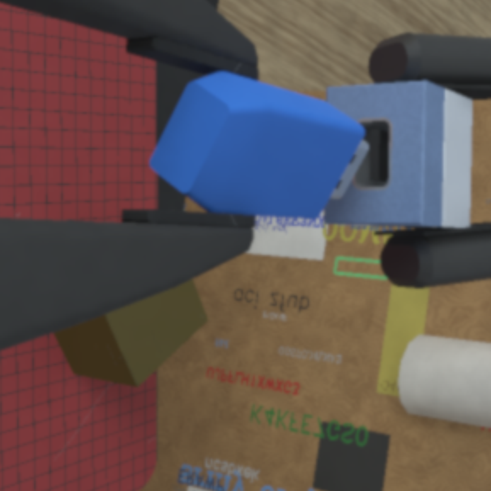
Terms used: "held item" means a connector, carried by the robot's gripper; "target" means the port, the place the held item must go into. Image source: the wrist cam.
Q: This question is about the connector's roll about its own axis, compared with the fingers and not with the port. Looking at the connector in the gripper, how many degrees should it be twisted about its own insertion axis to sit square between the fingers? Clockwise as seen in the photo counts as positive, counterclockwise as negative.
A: -31.6°

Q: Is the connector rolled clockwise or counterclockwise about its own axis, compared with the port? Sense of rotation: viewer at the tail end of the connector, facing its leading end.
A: Clockwise

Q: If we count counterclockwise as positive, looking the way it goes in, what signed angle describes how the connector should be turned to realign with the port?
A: 31.6°

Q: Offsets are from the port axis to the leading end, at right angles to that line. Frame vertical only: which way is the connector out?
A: Toward the bottom

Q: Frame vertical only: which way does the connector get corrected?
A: Toward the top

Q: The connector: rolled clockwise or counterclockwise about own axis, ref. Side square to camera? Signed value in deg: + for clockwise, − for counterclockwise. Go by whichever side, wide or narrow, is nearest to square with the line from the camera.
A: 21.9

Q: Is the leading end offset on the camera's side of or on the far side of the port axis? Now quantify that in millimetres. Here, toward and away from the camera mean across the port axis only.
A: 2.3 mm to the far side

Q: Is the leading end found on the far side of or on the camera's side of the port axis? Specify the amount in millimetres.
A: 2.3 mm to the far side
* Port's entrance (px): (372, 154)
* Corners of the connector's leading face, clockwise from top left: (345, 127), (371, 145), (340, 201), (314, 183)
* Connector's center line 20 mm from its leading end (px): (280, 153)
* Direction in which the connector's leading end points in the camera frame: [0.43, 0.02, 0.90]
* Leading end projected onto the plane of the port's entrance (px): (358, 167)
